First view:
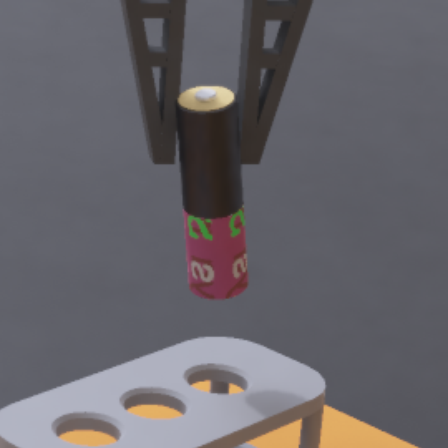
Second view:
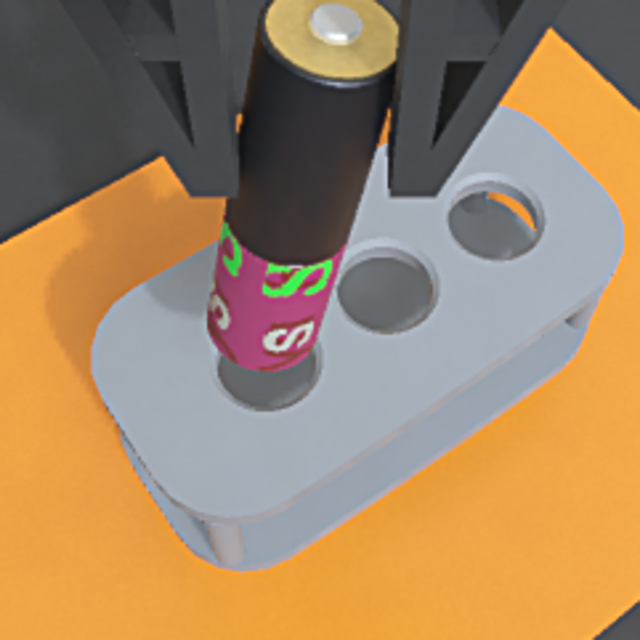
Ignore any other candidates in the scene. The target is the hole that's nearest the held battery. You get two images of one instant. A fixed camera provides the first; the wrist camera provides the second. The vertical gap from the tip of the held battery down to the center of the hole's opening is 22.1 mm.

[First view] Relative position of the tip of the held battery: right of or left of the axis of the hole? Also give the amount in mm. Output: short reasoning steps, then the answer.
Lower end at (218, 285), hole at (218, 378)
Gap along the axis ≈ 22.1 mm
Pushed straight in, it lands at (211, 368)
Its miss has a component of 7.9 px left
Scale that way ≈ 4.13 px/mm
Offset = 7.9 / 4.13 = 1.9 mm
Answer: left, 1.9 mm

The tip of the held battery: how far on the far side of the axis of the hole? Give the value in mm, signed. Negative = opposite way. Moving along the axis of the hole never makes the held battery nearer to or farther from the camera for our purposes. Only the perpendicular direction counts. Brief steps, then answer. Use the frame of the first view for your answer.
The first view: lower end at (218, 285), hole at (218, 378)
The second view: lower end at (262, 324), hole at (265, 358)
Let g be the gap along the axis, d the offset away from the first view's camera, and s the offset to the right in the first view
s ≈ -1.9 mm
In the first view it looks 22.2 mm out along the axis: 0.91 g + 0.42 d = 22.2
In the second view it looks 4.4 mm out along the axis: 0.42 g - 0.85 d + 0.33 s = 4.4
Solving: g = 22.1 mm, d = 5.0 mm
Answer: +5.0

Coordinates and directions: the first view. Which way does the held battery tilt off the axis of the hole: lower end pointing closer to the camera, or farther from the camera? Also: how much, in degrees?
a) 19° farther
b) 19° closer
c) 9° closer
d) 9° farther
d

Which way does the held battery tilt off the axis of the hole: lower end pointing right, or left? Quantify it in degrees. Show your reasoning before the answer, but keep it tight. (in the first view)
Lower end at (218, 285)
50 mm back along its center line: (206, 98)
If it were straight, that would be at (236, 86)
The difference has a component of 29.0 px left
At about 4.34 px/mm, that's 29.0 / 4.34 = 6.7 mm
Its top leans asin(6.7 / 50) = 8° that way, so its lower end points right
Answer: right, 8°

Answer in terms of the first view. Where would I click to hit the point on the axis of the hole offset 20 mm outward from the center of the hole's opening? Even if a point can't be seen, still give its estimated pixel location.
(225, 302)

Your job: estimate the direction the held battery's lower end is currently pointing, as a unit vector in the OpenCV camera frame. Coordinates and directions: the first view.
[0.08, 0.89, 0.45]

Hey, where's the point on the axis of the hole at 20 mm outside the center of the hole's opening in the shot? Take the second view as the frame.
(259, 294)

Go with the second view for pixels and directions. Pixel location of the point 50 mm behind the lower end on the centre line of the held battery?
(334, 29)

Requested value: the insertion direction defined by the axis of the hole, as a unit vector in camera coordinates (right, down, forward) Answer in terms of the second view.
[0.00, 0.59, 0.81]

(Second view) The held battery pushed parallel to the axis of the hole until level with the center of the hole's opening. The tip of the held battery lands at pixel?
(268, 392)
